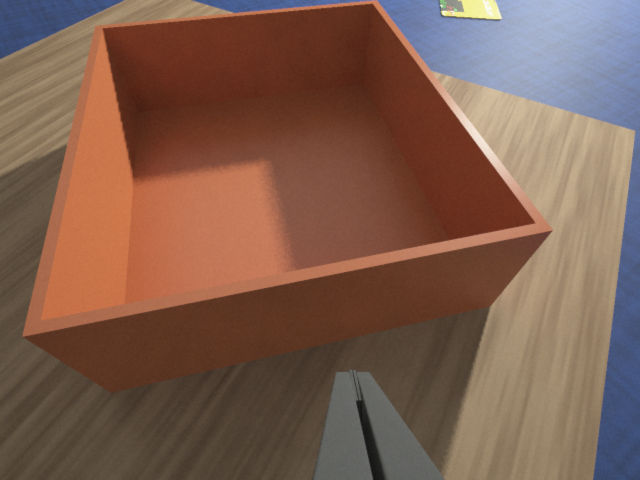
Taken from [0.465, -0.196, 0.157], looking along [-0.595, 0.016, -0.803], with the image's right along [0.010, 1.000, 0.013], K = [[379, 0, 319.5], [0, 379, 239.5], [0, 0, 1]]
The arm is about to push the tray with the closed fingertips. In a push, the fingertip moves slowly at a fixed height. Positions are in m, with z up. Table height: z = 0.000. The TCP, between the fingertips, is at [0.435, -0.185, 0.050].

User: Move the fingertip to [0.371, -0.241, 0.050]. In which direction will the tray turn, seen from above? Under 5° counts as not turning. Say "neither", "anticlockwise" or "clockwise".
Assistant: clockwise

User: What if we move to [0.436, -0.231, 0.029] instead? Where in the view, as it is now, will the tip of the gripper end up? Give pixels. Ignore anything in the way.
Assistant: [203, 410]

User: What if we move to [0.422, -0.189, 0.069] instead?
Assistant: [339, 311]

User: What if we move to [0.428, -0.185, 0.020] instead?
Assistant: [343, 390]

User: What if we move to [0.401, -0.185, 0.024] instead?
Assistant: [341, 314]
